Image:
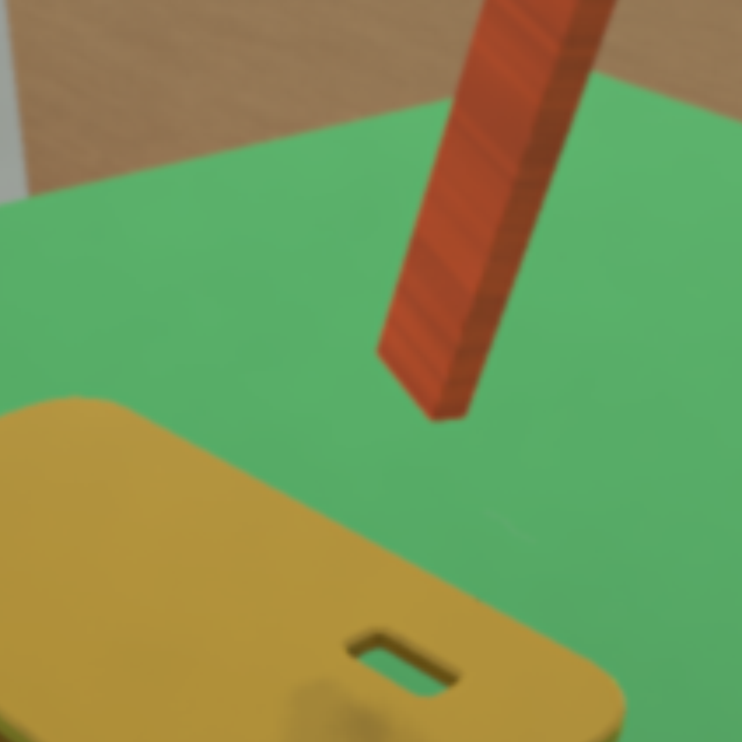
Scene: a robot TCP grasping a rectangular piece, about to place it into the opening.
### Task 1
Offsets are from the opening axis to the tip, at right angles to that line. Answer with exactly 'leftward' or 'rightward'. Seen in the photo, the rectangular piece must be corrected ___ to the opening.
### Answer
leftward
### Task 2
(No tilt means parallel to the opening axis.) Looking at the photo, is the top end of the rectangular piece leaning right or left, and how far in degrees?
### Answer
Right, 15°
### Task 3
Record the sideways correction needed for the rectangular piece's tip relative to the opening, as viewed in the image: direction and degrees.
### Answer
Right, 15°
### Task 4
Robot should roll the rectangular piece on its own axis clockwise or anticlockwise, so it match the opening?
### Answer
anticlockwise
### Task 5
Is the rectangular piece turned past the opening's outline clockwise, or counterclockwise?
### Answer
clockwise
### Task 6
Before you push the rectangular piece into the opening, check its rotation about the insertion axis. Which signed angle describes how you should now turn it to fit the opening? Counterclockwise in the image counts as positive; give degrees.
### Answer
+12°
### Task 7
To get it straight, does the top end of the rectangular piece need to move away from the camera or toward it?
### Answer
Away
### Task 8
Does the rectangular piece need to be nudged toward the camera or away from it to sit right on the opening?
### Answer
Toward it
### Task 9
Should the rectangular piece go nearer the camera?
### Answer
Yes
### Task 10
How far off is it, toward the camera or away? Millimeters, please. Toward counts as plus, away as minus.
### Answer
-3.7 mm
